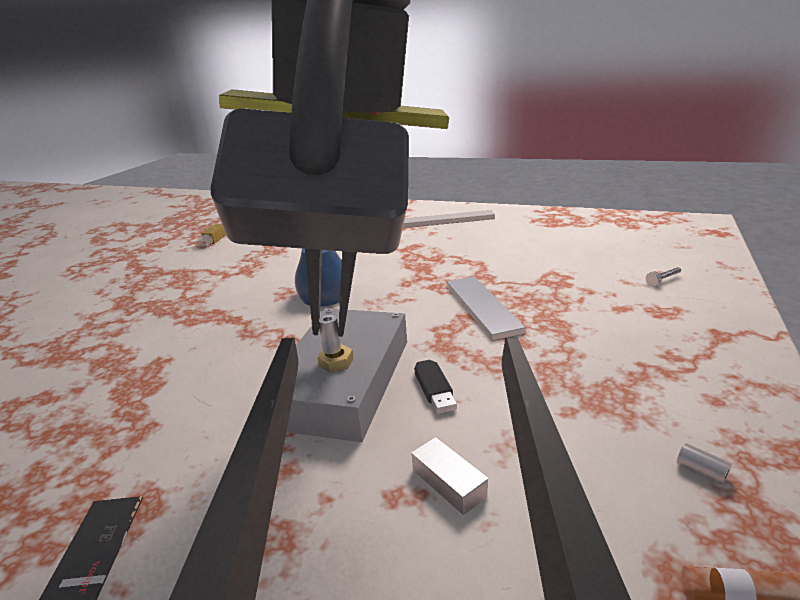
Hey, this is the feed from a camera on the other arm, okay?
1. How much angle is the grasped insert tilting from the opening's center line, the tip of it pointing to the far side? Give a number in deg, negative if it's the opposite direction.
-2
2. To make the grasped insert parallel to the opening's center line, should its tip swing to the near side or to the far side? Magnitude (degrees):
2° to the far side
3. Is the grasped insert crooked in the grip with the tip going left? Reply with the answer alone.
No
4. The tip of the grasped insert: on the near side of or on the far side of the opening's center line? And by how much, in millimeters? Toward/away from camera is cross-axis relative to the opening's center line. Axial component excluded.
2.2 mm to the far side
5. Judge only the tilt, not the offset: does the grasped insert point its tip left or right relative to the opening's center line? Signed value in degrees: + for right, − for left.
0
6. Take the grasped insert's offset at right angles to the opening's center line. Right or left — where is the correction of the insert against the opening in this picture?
Right
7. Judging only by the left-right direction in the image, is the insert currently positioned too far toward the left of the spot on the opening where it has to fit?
Yes
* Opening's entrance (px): (334, 352)
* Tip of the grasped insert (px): (331, 349)
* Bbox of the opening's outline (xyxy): [325, 347, 344, 358]
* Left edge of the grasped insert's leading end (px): (322, 350)
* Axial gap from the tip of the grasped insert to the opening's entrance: 1.4 mm
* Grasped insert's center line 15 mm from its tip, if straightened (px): (328, 327)
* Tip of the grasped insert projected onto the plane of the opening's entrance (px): (332, 351)
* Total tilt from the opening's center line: 2°
